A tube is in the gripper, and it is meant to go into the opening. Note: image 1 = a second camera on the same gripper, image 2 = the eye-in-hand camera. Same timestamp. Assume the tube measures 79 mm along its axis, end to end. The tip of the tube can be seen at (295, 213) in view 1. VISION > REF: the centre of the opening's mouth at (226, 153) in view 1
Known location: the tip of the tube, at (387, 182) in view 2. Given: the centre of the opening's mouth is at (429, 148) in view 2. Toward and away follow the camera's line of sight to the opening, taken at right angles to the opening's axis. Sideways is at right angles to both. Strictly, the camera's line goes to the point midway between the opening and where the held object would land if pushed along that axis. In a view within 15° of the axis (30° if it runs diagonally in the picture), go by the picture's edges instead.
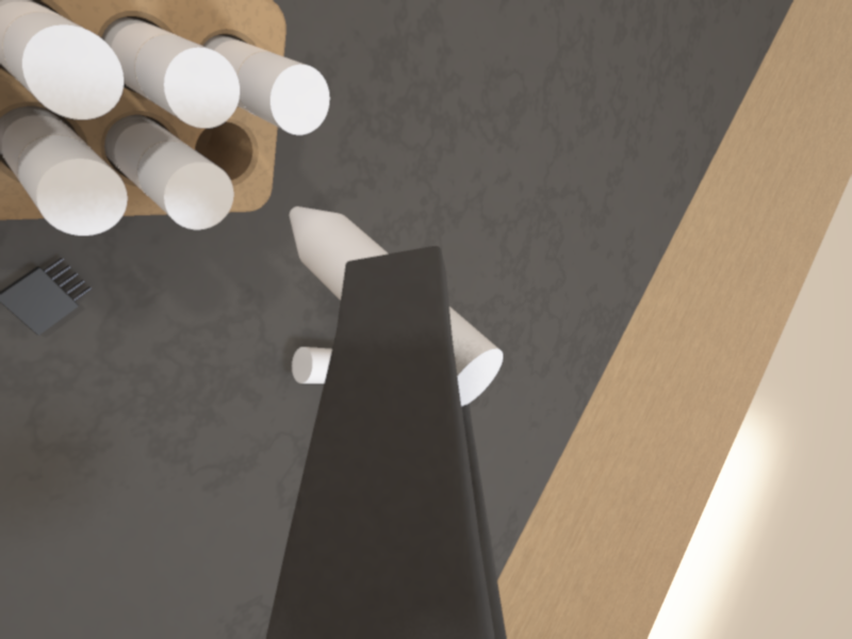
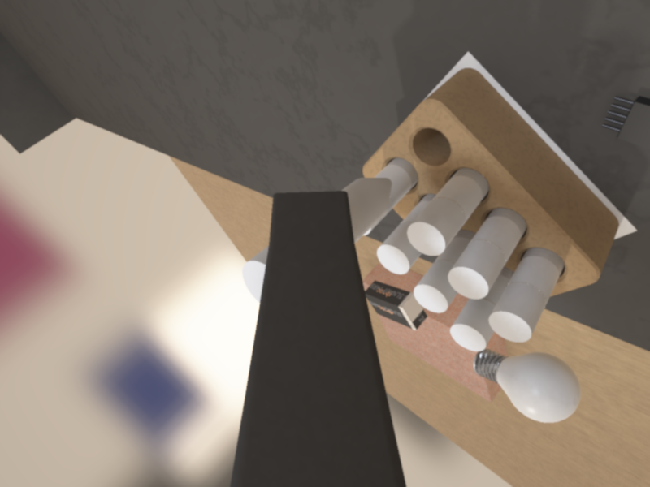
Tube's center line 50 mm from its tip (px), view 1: (397, 308)
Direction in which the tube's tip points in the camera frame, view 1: [-0.64, -0.59, 0.49]
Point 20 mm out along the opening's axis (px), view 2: (410, 168)
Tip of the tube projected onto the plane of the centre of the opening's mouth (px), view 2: (433, 137)
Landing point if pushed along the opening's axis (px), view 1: (233, 170)

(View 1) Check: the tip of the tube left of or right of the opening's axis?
Right

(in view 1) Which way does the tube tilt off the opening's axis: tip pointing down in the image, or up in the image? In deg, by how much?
Up, 9.3°

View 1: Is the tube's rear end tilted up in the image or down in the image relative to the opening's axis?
Down

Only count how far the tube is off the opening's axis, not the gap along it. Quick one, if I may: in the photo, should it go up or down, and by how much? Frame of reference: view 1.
Up, 6.5 mm

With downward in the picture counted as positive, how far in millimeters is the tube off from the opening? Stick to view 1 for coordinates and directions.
+6.5 mm

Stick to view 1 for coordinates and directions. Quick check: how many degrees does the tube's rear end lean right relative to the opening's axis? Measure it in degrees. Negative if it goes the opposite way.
0.0
